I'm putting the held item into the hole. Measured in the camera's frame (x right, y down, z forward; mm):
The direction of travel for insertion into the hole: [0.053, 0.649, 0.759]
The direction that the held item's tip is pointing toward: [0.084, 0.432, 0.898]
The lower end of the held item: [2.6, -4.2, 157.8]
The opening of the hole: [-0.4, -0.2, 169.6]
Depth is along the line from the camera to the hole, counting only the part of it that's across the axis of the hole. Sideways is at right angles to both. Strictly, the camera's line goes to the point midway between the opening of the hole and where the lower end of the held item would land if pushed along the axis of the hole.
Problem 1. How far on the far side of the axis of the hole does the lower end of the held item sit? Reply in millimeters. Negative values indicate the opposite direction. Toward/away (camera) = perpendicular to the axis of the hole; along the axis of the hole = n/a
-4.8
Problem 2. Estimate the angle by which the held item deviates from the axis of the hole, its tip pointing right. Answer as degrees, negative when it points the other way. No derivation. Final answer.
2.6
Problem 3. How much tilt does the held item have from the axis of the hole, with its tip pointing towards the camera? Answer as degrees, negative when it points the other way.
-14.7
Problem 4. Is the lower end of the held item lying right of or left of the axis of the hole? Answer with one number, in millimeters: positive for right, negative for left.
3.3
